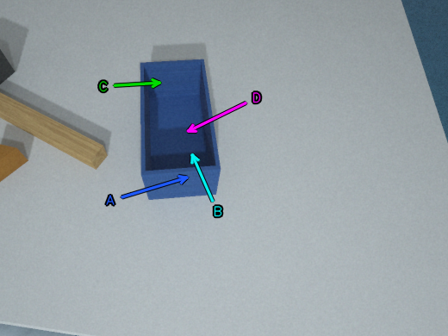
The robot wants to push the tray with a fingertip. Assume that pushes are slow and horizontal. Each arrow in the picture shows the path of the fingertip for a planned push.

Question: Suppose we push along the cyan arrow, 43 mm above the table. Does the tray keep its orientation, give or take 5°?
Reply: Yes
